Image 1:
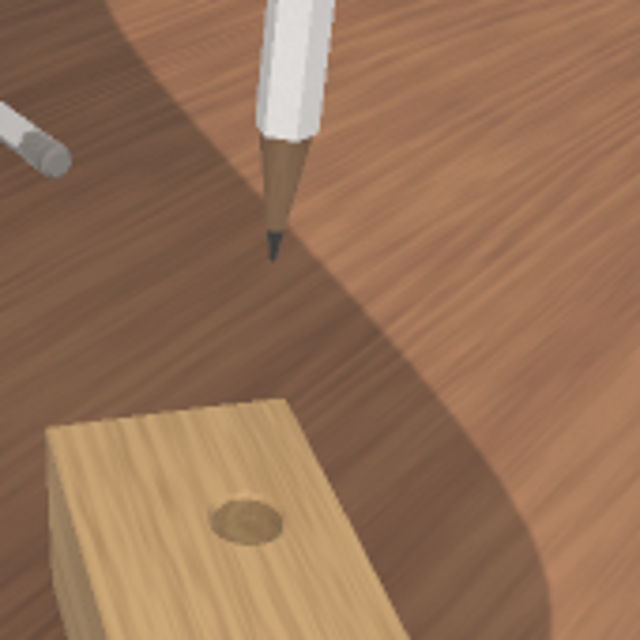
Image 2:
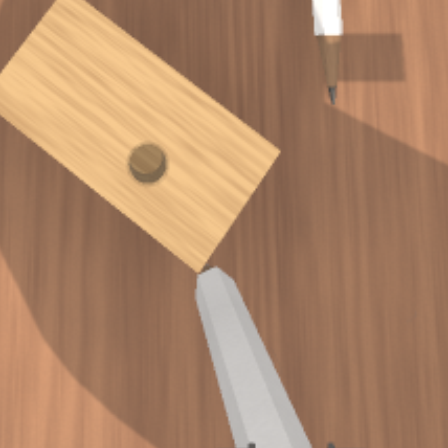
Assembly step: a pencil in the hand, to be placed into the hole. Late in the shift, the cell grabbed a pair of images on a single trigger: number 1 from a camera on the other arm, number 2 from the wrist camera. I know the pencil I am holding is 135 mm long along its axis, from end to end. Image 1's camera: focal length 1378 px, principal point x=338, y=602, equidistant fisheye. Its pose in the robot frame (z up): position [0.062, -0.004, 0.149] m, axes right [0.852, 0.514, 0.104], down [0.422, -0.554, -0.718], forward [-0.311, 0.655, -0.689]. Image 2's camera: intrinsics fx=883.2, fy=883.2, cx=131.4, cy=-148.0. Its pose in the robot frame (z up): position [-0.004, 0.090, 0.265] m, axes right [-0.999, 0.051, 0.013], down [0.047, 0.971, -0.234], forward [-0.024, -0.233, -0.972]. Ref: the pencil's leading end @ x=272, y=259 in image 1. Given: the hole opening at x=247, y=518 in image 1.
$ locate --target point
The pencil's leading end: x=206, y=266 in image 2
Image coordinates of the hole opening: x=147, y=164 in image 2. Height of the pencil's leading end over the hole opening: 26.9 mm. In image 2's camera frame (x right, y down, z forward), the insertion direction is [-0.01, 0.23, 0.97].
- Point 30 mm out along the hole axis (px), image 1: x=263, y=326
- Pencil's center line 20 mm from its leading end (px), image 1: x=287, y=123
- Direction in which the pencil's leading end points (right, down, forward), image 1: [-0.12, 0.71, 0.69]
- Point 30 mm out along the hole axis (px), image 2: x=152, y=179
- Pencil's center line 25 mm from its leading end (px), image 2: x=217, y=296
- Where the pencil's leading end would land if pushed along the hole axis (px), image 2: x=196, y=242
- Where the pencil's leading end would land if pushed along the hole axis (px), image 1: x=258, y=420
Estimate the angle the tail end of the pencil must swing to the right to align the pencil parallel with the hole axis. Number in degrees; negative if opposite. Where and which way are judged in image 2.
1
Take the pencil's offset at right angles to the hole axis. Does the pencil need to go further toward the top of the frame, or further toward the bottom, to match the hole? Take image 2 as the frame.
Further toward the top
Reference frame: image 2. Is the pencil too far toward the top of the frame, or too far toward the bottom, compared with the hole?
Too far toward the bottom
